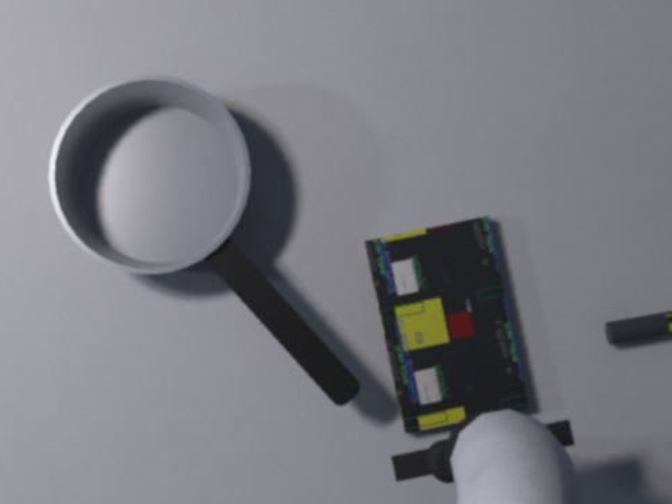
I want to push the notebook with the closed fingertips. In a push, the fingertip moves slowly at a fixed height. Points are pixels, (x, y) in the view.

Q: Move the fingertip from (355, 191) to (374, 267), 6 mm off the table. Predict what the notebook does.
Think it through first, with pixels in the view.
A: In the view, it goes mostly down.
The center of mass is at (446, 324).
The push's line passes left of the center of mass.
Pushing down, left of the center of mass, turns it counterclockwise.
Answer: It slides, and turns counterclockwise by about 5° (seen from above).
